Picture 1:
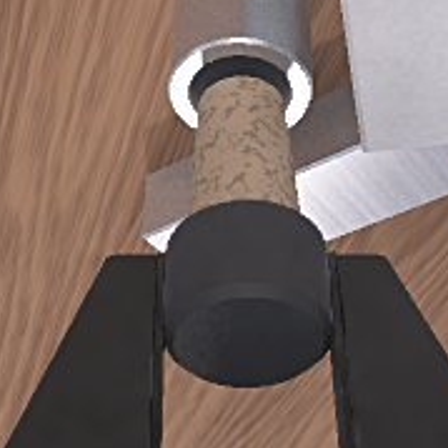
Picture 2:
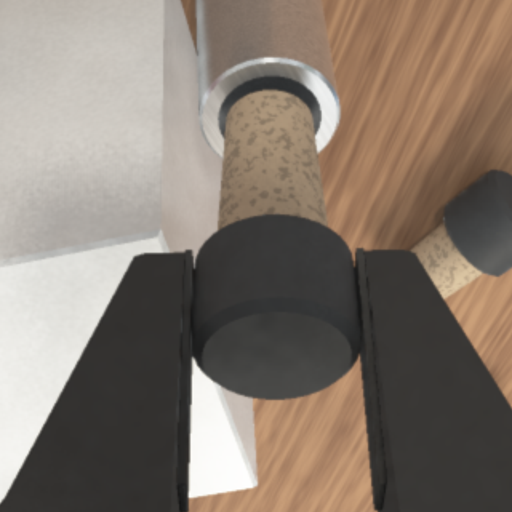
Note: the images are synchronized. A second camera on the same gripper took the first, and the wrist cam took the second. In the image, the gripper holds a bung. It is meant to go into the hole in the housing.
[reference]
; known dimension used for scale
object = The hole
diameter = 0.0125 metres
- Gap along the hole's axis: 1.9 mm
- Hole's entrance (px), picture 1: (240,94)
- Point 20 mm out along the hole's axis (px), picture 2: (280,232)
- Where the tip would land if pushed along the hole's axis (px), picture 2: (268,114)
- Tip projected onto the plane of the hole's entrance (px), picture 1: (241,99)
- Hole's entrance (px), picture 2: (269,119)
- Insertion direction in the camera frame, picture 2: [-0.05, -0.70, 0.71]
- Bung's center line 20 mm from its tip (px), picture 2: (273,250)
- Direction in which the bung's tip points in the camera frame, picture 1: [-0.02, -0.76, 0.65]
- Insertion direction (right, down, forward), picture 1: [0.02, -0.81, 0.58]
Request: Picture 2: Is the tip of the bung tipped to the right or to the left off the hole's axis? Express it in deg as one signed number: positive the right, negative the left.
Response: +2.5
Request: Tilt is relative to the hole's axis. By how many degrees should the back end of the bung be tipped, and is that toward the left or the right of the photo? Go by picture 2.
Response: 2.5°, toward the right.
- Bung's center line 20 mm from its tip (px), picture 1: (245,236)
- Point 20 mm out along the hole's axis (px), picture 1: (236,228)
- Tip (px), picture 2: (269,123)
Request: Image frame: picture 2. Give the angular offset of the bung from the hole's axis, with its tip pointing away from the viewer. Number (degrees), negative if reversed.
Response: -4.7
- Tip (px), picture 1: (241,110)
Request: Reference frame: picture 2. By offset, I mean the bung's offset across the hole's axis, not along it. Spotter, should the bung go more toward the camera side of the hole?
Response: No
